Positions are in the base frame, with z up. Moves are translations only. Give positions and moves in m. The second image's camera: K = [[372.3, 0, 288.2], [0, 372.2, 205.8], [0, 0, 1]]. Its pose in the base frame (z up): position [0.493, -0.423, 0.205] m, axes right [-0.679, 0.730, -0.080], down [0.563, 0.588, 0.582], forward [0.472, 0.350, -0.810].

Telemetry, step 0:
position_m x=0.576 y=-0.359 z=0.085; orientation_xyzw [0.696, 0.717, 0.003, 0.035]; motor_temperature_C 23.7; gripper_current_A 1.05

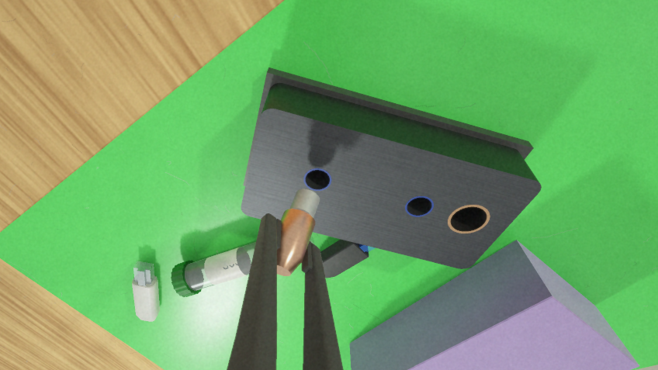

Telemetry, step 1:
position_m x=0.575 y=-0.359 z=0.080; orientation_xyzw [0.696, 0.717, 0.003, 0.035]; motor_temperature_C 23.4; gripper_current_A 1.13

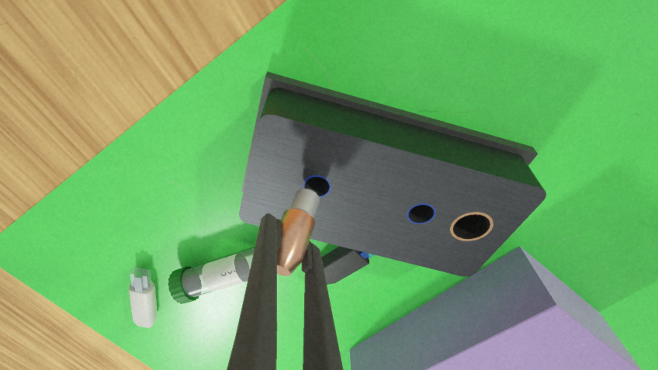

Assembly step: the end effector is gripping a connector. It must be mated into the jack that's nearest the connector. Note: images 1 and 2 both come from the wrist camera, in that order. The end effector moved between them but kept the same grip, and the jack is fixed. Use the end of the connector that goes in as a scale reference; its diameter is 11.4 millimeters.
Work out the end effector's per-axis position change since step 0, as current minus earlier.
x=-0.001 y=0.000 z=-0.005
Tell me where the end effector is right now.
x=0.575 y=-0.359 z=0.080
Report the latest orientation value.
[0.696, 0.717, 0.003, 0.035]
